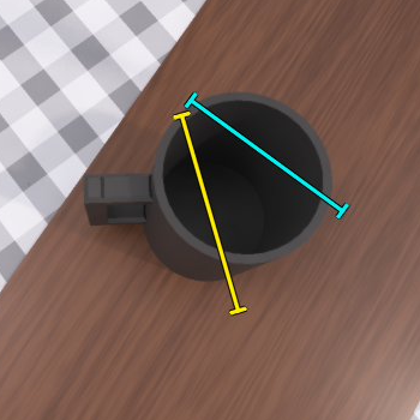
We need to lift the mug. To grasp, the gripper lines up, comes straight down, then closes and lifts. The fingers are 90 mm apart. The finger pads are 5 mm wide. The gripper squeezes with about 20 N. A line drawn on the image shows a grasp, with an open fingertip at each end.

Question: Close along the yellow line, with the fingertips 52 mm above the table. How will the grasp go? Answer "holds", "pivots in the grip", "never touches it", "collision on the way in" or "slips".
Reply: holds
